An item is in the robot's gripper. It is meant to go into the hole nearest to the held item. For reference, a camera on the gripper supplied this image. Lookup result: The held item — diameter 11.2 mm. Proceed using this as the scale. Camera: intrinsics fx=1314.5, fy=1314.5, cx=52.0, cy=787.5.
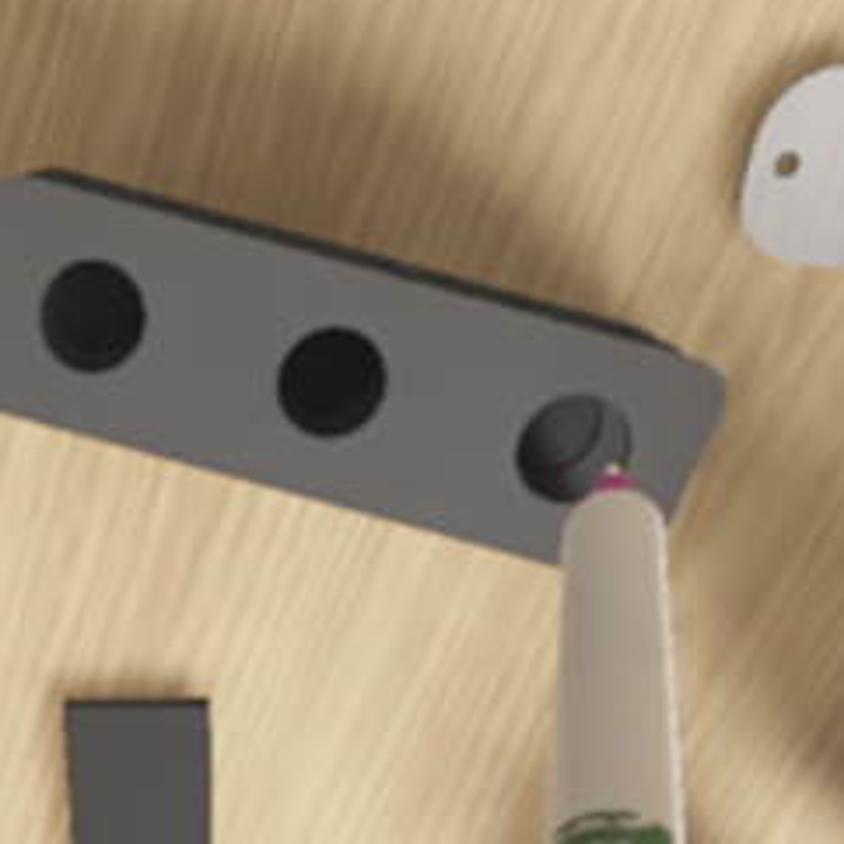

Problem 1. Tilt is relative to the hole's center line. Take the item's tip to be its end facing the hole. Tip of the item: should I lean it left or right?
Left.
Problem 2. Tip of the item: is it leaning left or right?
Right.
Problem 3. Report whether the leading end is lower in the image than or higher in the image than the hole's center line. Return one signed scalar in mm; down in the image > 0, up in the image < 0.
-2.4
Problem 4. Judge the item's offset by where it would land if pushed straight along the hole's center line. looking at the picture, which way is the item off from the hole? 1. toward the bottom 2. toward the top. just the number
2
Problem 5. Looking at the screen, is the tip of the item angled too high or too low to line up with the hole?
Too high
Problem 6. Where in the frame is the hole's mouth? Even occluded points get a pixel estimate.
[572, 450]
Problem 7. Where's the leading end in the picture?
[612, 469]
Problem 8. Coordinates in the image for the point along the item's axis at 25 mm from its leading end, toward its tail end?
[612, 553]
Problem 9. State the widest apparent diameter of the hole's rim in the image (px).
122
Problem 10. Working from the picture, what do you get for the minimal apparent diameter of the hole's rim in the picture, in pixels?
105
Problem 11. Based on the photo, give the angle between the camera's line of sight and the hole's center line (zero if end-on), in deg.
18
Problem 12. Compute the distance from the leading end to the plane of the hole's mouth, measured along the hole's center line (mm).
22.2
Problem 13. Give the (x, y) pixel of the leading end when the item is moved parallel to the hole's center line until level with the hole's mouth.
[577, 434]
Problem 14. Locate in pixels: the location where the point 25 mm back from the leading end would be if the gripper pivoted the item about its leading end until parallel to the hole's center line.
[662, 519]
